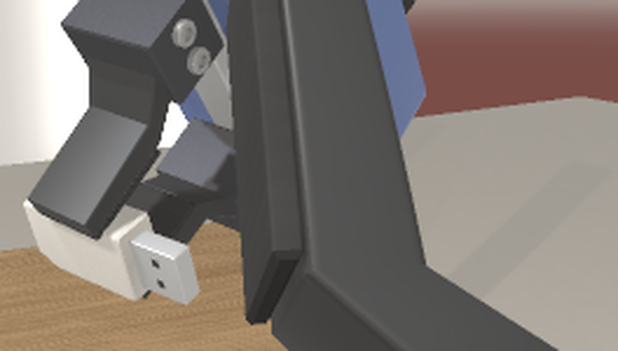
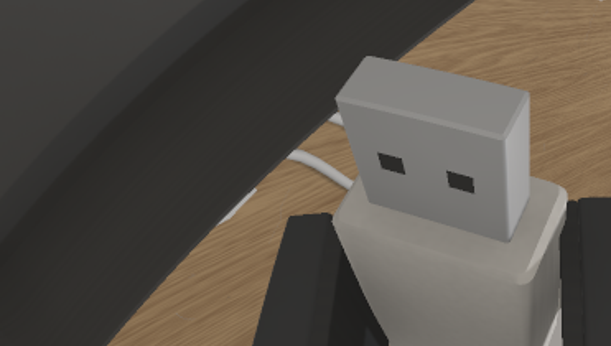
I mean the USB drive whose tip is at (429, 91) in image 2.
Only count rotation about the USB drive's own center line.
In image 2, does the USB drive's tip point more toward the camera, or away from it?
Toward
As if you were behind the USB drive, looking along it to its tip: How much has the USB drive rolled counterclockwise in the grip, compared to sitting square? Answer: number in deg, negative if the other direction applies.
20.1
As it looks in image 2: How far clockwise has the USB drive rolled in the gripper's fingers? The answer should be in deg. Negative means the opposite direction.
20.1
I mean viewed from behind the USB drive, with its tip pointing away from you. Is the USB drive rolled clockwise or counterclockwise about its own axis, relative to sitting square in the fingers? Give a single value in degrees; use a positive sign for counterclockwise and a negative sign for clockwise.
20.1
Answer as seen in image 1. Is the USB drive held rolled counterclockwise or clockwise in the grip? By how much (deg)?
Clockwise, 20.1°
